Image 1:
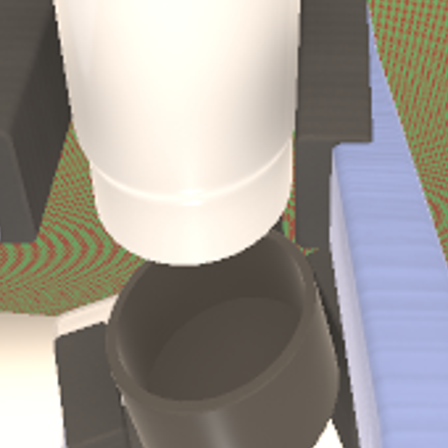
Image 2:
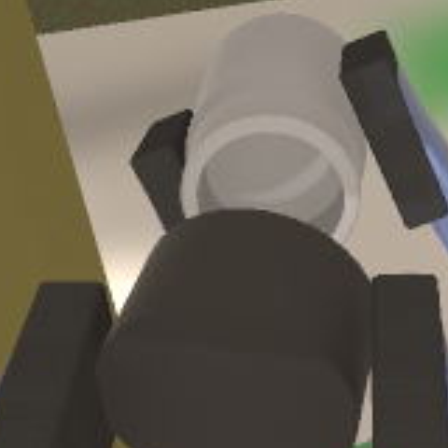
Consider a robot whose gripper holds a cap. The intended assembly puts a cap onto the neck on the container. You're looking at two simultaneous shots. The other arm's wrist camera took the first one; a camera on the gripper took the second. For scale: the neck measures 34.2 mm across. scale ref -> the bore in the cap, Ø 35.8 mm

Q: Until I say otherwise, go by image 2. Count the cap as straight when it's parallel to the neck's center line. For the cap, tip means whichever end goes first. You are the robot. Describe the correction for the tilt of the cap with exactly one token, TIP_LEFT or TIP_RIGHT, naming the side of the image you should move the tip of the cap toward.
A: TIP_LEFT
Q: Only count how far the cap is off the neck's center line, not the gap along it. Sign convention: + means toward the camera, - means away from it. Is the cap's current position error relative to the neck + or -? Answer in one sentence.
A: The error is -.
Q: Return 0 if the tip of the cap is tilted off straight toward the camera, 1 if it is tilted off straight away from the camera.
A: 0
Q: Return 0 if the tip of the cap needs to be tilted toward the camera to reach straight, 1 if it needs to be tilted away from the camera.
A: 1
